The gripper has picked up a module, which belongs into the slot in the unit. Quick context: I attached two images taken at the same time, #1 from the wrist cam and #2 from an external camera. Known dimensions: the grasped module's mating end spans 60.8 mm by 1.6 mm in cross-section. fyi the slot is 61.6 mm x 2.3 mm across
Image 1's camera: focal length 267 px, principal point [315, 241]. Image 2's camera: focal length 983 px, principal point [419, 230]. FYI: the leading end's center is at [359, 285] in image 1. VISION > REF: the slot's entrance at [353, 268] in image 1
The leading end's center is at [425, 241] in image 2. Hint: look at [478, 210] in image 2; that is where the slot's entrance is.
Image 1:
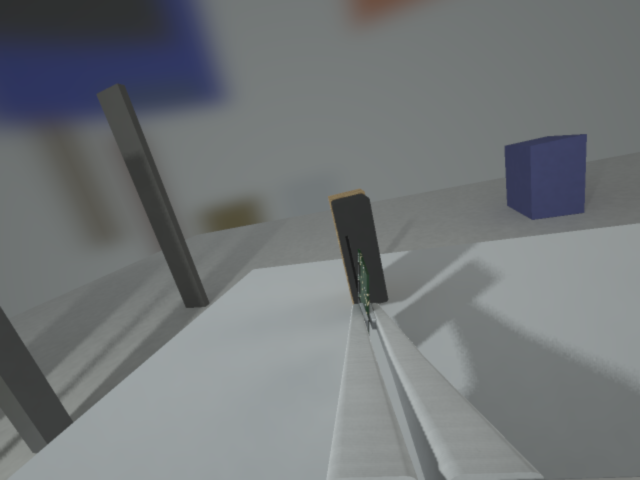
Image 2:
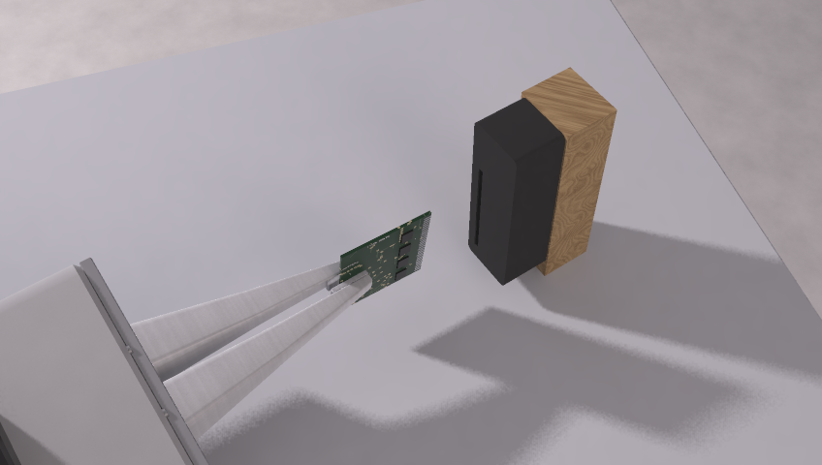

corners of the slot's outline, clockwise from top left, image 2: [479, 169], [482, 172], [477, 246], [474, 243]
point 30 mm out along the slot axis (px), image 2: [429, 237]

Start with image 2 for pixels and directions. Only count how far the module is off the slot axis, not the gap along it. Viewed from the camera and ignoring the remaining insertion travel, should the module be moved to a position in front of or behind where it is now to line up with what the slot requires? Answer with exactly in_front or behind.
in_front

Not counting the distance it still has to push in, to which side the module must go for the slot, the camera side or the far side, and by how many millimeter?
To the camera side, 1.5 mm.
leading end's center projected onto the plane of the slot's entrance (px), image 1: [353, 270]

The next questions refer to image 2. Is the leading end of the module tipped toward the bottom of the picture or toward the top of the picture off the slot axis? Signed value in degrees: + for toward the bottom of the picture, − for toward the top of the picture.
2

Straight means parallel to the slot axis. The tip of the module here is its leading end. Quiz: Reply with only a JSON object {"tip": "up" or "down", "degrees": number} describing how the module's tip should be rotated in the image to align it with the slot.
{"tip": "up", "degrees": 2}
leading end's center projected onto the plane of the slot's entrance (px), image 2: [477, 211]
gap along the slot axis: 32.3 mm

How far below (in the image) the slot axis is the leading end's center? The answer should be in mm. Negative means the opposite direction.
0.7

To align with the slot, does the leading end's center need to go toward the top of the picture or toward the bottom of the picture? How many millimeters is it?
up, 0.7 mm
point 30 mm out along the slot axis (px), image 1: [358, 282]
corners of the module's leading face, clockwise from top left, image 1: [357, 250], [359, 250], [360, 318], [358, 318]

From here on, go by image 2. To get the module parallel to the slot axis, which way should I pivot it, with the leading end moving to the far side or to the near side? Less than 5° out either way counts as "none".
none

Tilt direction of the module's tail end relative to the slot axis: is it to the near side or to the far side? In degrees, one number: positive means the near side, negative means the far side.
-1
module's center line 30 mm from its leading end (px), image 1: [364, 305]
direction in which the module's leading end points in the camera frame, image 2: [0.85, -0.43, 0.31]

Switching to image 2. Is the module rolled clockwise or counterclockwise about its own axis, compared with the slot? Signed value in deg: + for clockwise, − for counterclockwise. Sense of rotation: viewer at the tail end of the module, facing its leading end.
10
